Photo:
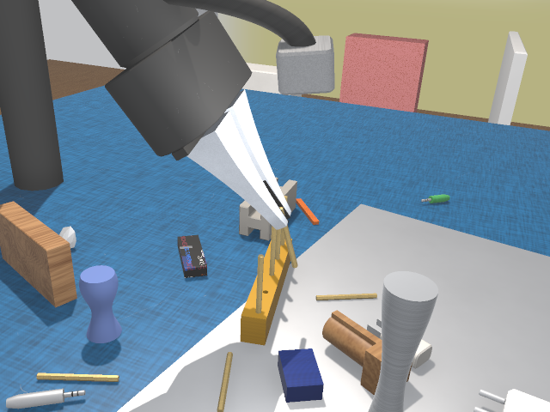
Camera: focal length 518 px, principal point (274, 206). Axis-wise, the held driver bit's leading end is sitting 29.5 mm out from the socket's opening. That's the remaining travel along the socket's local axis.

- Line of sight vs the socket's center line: 55°

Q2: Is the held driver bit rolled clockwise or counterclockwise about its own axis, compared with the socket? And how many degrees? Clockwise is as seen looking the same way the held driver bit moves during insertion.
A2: Can't tell exactly from this view: somewhere between 45° clockwise and 27° counterclockwise. I'd look again from closer, or from another side.

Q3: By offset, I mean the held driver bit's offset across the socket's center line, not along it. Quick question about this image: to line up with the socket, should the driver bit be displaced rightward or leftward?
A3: It should be displaced leftward.
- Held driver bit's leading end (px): (295, 266)
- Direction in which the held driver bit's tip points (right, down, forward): [0.22, 0.83, 0.51]

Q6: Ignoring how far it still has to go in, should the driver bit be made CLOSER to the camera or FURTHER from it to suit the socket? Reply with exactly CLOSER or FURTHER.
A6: FURTHER

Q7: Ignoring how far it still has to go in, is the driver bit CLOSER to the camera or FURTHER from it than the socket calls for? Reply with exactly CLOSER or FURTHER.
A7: CLOSER

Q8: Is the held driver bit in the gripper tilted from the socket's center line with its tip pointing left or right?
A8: Right

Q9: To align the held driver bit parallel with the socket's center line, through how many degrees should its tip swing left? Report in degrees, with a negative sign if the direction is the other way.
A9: 15
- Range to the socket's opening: 44.9 cm
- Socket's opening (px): (265, 291)

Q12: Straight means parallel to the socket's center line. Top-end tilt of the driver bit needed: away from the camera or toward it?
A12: The top end needs tilting 7° away from the camera.

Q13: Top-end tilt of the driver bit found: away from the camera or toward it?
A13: The top end is tilted 7° toward the camera.
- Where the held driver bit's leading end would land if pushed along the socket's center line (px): (292, 296)
